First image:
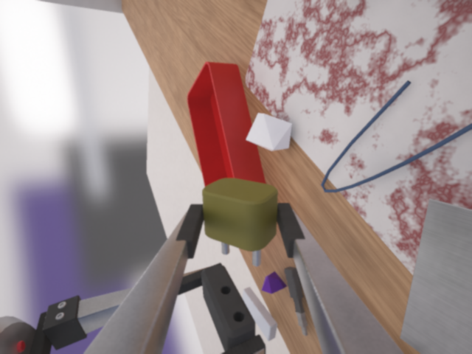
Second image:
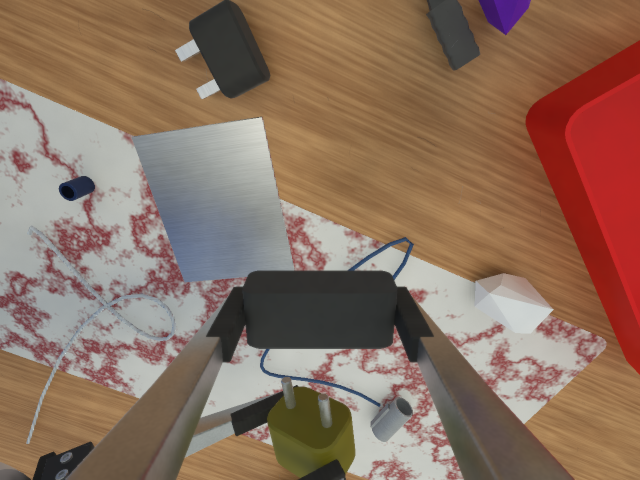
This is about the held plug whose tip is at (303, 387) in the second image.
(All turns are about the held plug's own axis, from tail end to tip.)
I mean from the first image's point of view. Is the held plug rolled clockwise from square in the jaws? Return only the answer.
yes
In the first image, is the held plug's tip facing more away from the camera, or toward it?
away
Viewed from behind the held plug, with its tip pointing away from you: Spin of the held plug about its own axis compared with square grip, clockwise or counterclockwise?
clockwise
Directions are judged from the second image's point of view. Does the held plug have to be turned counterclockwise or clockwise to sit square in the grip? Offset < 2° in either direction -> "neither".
clockwise
